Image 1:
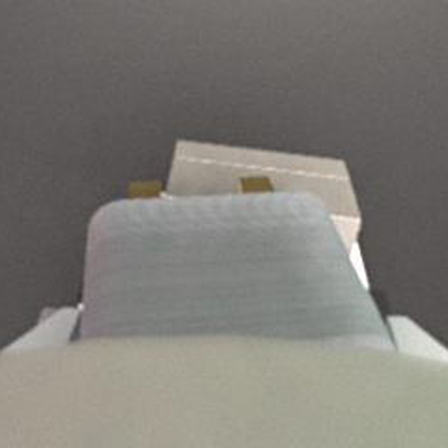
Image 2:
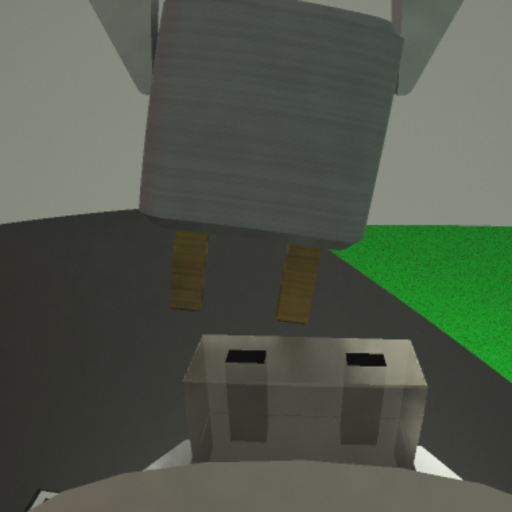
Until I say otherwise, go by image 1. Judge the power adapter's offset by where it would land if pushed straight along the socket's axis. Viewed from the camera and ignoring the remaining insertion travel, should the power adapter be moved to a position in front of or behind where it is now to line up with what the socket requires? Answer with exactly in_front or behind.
behind
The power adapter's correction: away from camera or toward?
Away from the camera.
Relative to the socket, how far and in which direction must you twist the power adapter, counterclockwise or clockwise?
Twist it 6.4° clockwise.
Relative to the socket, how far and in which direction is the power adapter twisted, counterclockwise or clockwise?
It's twisted 6.4° counterclockwise.
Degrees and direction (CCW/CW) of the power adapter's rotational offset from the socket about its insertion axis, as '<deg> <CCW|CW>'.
6.4 CCW
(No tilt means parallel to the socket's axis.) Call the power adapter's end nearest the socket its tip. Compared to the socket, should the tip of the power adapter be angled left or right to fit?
Right.
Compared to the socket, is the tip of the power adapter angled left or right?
Left.
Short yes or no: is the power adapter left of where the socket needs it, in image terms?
Yes
